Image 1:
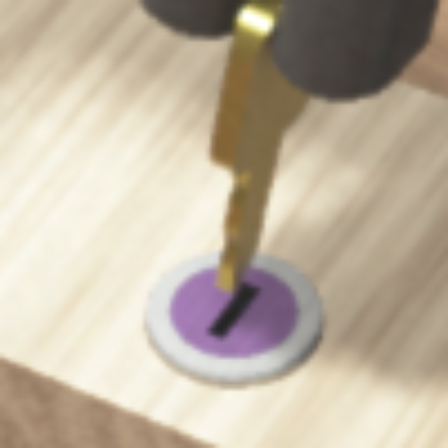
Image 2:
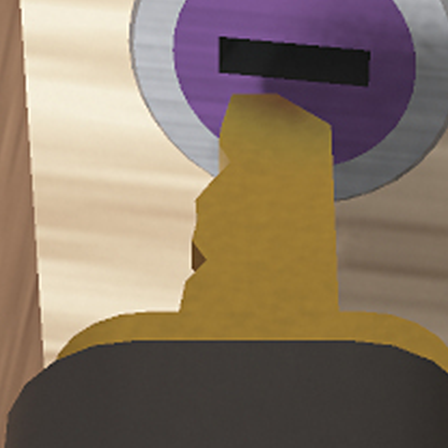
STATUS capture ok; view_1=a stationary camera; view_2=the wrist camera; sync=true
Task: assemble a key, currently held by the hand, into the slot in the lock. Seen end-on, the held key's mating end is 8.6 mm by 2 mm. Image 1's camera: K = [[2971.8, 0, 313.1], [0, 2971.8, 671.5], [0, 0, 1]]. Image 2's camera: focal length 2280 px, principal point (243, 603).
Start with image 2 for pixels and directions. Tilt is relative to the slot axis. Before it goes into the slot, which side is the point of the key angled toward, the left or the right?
It's angled toward the left.
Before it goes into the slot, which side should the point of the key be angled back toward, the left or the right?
It should be angled back toward the right.
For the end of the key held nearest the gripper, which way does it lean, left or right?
right
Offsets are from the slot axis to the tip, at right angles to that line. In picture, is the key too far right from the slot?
No
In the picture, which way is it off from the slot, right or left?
left
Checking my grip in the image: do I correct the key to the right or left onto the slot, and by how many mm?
Right, 1 mm
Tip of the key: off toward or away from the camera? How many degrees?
Toward, 2°
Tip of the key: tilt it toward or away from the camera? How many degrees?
Away, 2°
